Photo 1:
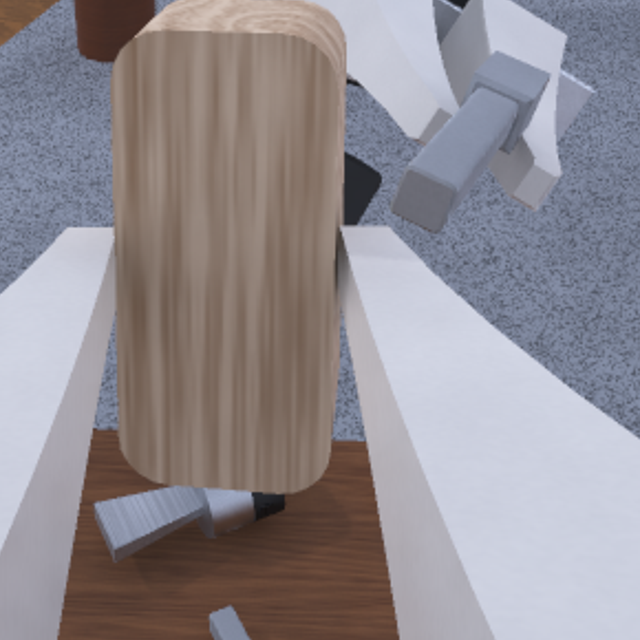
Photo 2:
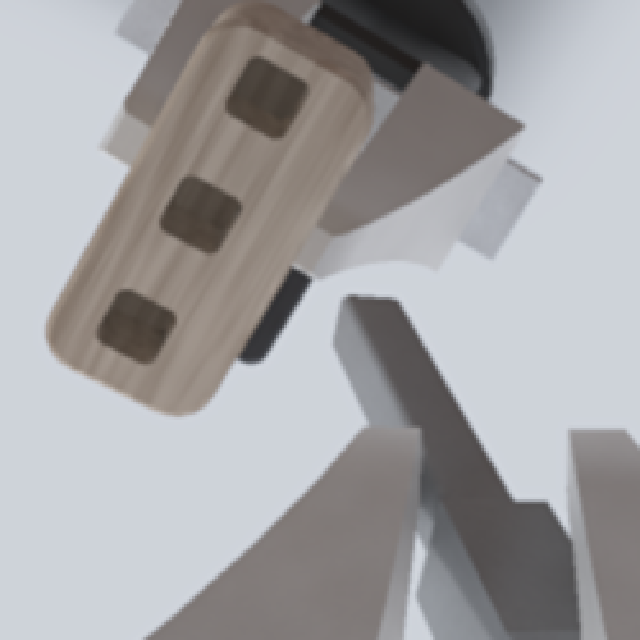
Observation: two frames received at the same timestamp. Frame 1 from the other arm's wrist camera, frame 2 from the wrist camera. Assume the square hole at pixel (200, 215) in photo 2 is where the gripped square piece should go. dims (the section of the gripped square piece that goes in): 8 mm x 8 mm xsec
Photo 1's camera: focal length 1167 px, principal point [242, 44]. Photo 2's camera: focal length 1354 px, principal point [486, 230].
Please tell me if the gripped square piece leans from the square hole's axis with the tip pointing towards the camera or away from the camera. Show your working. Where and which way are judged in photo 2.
Tip at [365, 322]
50 mm back along its center line: [487, 560]
If it were straight, that would be at [363, 509]
The difference has a component of 38.9 px away from the camera
At about 9.68 px/mm, that's 38.9 / 9.68 = 4.0 mm
Its tail end leans asin(4.0 / 50) = 5° that way, so its tip points towards the camera
Answer: towards
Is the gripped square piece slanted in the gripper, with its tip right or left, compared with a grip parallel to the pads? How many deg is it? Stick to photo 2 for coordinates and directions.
19° left
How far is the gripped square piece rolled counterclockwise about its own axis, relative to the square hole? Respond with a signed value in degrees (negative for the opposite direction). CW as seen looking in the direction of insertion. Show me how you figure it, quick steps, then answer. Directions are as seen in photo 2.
Across its tip, its midline runs from [339, 320] to [391, 324]
Matched to the square hole, that would run from [342, 312] to [388, 331]
So it's rolled about 19° counterclockwise
Answer: 19
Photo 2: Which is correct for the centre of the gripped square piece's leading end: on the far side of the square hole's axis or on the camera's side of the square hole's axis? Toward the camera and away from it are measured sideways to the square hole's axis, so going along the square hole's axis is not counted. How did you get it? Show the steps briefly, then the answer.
Tip at [365, 322], square hole at [200, 215]
Gap along the axis ≈ 12.5 mm
Pushed straight in, it lands at [365, 290]
Its miss has a component of 42.0 px away from the camera
Scale that way ≈ 7.09 px/mm
Offset = 42.0 / 7.09 = 5.9 mm
Answer: far side
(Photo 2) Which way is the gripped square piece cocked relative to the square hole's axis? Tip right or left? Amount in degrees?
15° left
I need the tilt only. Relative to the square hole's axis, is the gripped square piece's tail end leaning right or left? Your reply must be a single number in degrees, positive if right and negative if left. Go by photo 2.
15
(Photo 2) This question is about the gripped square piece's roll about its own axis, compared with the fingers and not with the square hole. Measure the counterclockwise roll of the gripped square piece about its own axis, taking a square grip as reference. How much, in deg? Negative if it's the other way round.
-14
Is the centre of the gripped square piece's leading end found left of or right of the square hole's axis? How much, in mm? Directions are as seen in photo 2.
23.6 mm right
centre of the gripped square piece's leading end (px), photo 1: [422, 200]
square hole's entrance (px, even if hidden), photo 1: [235, 212]
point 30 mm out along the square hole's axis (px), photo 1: [261, 143]
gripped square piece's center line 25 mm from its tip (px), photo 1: [462, 150]
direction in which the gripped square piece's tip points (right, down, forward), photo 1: [-0.39, 0.20, -0.90]
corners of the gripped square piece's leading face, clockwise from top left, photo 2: [344, 295], [396, 300], [385, 348], [334, 344]
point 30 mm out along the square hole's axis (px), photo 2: [168, 287]
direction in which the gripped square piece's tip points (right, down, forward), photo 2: [-0.31, -0.40, 0.86]
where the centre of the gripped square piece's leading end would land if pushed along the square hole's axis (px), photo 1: [424, 234]
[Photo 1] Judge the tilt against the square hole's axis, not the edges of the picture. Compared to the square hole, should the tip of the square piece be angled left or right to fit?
Right.
